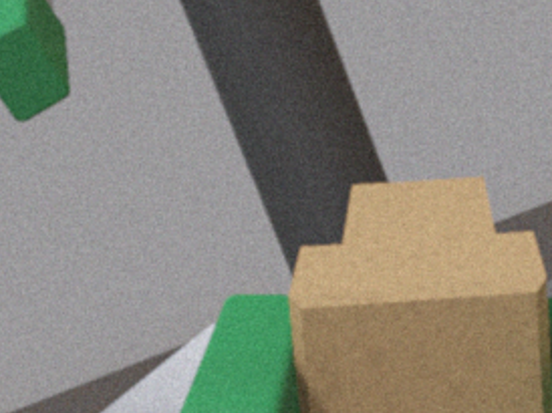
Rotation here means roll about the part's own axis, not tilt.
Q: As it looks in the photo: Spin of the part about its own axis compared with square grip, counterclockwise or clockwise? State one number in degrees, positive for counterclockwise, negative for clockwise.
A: +4

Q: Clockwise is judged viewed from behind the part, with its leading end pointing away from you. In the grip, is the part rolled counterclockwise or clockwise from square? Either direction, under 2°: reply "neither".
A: counterclockwise
